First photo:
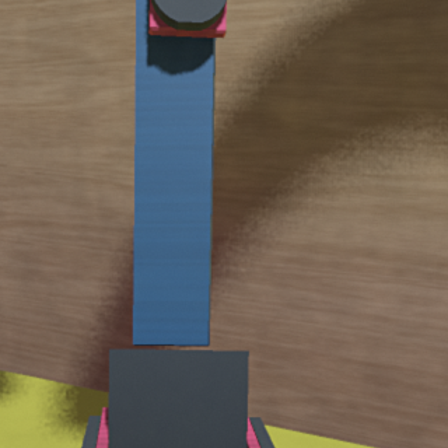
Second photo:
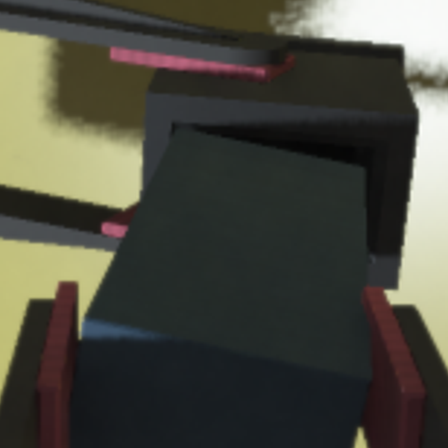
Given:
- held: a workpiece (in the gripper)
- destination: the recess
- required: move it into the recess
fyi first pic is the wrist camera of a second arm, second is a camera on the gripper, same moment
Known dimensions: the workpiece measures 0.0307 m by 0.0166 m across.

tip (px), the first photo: [174, 345]
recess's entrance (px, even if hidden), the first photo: [174, 353]
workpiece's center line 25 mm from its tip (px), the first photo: [176, 241]
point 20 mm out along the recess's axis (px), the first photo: [175, 272]
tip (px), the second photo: [260, 195]
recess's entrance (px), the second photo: [274, 193]
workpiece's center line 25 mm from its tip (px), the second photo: [249, 245]
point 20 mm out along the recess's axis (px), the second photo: [273, 232]
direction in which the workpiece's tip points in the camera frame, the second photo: [0.11, -0.34, 0.93]
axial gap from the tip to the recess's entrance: 2 mm
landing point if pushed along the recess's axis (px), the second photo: [260, 192]
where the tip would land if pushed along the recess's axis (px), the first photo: [174, 353]
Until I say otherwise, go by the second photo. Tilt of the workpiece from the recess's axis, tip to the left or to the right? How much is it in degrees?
right, 3 deg
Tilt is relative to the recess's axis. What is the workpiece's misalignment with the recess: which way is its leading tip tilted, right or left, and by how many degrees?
Right, 3 degrees
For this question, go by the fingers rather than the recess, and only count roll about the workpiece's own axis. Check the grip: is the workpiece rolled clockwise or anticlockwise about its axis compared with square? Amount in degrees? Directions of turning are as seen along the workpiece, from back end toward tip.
clockwise, 9 deg
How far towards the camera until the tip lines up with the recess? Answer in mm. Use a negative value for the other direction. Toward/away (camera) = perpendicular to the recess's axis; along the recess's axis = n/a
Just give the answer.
0
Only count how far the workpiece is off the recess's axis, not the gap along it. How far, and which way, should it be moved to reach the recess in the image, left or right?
2 mm right
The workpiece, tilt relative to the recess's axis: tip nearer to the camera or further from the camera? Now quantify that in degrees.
0 deg
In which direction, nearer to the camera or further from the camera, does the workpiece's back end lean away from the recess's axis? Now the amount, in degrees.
0 deg
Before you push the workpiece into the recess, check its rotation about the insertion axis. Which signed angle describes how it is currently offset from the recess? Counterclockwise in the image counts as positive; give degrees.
-7°
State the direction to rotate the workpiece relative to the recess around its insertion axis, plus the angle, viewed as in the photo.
counterclockwise, 7°
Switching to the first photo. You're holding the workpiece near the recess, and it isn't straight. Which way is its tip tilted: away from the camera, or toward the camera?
away
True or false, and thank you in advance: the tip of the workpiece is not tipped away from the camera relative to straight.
False
